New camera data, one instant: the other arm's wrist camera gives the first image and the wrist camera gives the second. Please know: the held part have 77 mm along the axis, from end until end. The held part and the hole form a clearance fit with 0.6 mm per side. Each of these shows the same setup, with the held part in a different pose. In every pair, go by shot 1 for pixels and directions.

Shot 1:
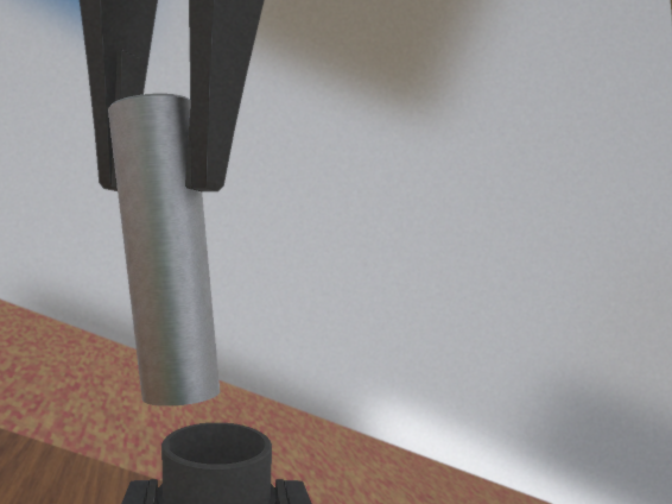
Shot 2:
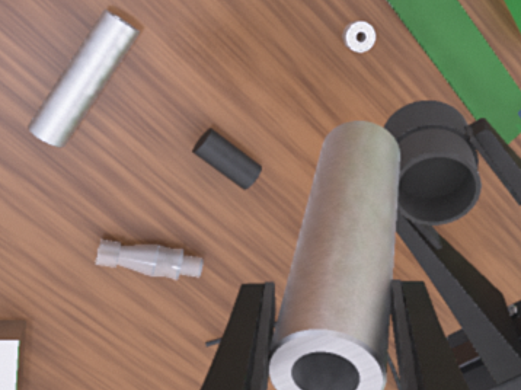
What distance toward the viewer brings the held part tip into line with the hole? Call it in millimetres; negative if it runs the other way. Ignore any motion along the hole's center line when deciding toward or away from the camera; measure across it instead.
25.3
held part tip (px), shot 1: (181, 394)

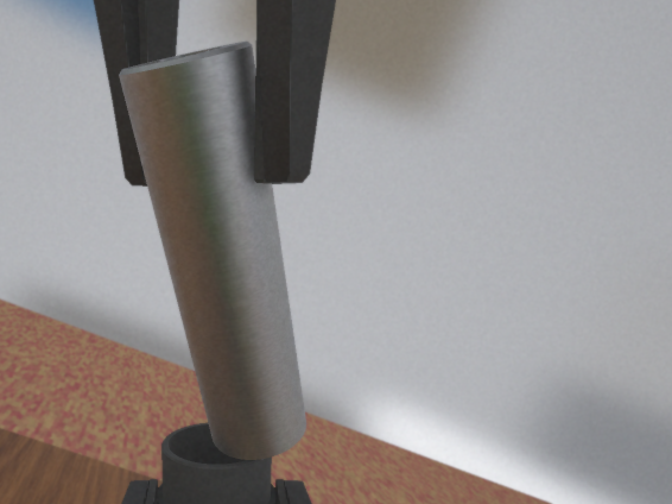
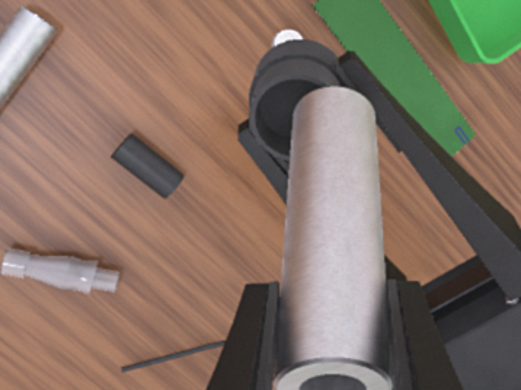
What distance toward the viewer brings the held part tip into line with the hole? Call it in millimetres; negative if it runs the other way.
-3.7
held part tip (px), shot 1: (258, 427)

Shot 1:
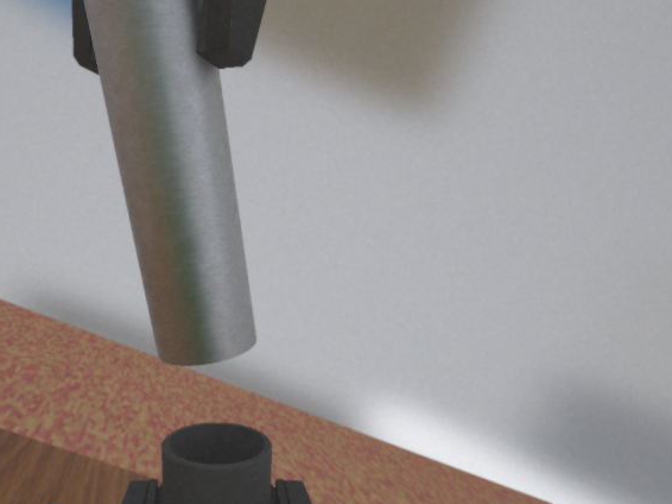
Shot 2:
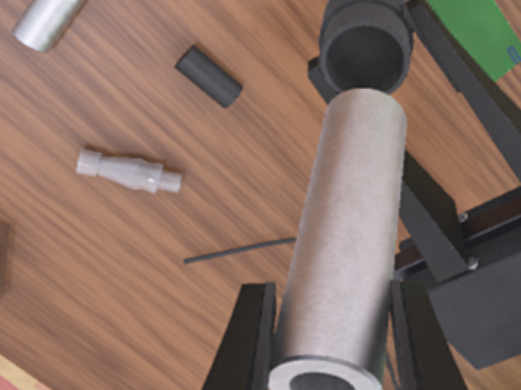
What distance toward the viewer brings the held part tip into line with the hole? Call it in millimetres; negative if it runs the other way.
-4.6
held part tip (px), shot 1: (207, 346)

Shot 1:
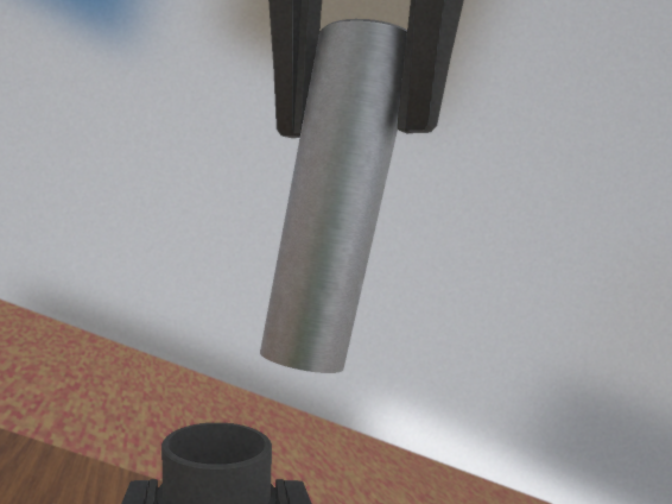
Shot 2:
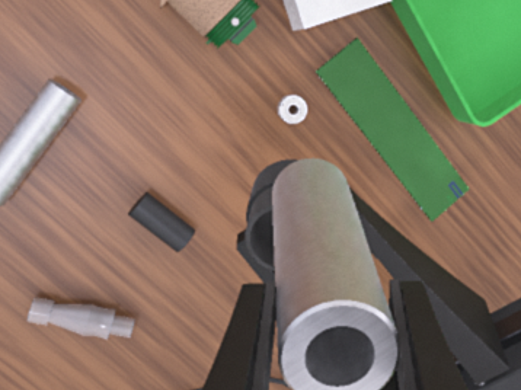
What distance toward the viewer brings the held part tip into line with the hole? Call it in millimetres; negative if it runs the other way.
17.4
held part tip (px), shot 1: (301, 360)

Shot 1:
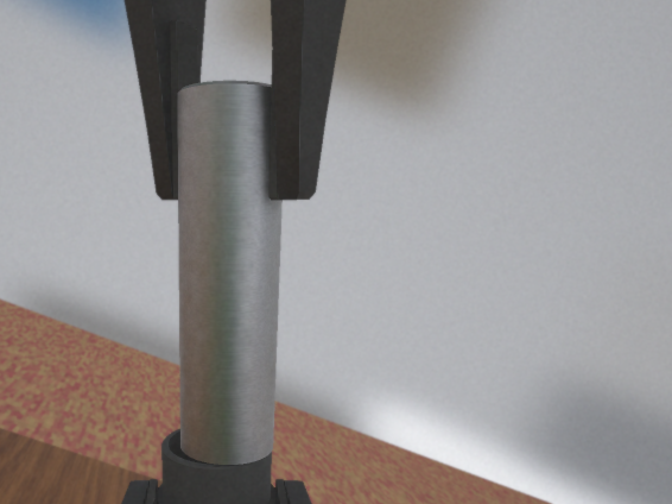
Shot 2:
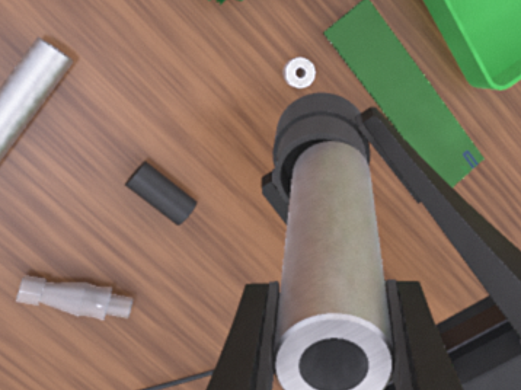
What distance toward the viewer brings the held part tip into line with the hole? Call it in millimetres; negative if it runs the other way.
-1.7
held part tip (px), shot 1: (226, 444)

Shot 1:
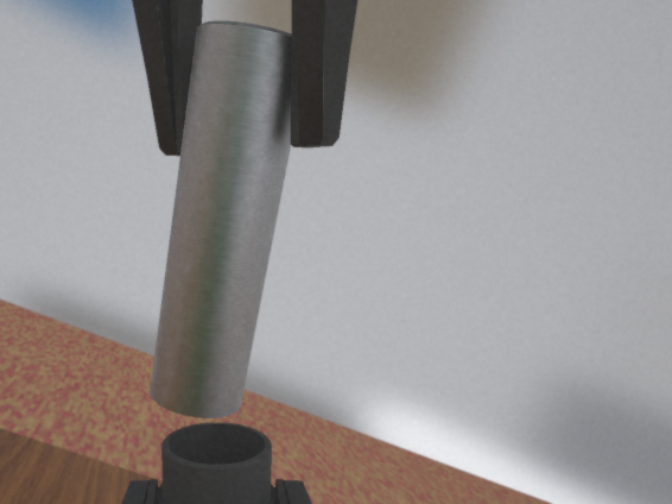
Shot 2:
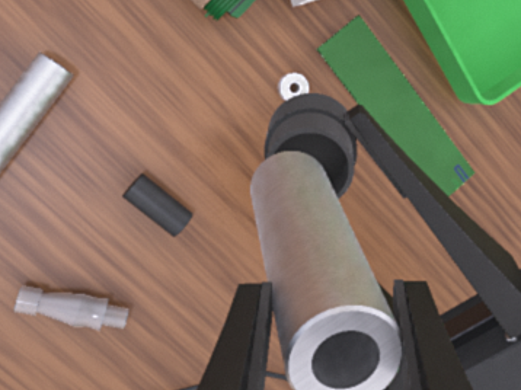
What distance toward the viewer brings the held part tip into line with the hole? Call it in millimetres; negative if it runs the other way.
2.7
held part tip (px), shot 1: (195, 396)
